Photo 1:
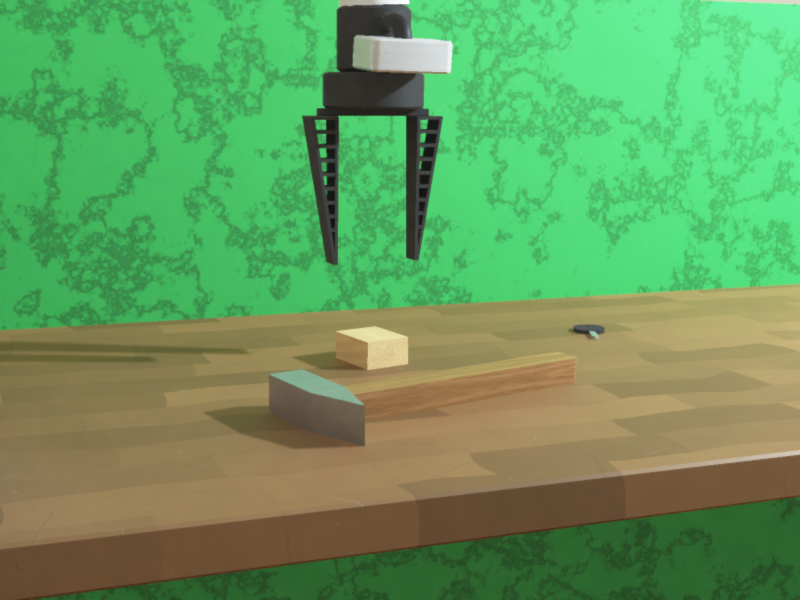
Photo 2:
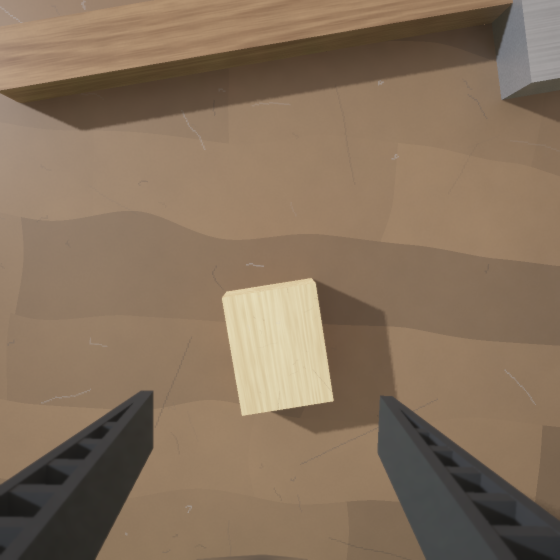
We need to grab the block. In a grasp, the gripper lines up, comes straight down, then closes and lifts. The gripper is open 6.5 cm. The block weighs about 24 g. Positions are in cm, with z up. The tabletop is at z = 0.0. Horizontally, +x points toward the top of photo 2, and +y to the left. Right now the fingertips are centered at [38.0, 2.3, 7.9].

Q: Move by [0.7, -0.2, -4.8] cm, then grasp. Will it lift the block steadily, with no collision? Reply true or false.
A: false

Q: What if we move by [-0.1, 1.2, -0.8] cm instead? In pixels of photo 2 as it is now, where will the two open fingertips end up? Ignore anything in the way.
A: [121, 413] and [335, 418]

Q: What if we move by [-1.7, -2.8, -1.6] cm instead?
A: [253, 451] and [454, 455]

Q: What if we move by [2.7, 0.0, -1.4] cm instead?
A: [162, 319] and [370, 324]

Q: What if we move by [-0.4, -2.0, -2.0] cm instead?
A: [229, 407] and [426, 411]

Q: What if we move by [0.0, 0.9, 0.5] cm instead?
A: [116, 425] and [348, 430]

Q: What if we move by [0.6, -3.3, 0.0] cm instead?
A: [266, 400] and [491, 405]

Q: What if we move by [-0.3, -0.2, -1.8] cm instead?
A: [172, 407] and [372, 412]
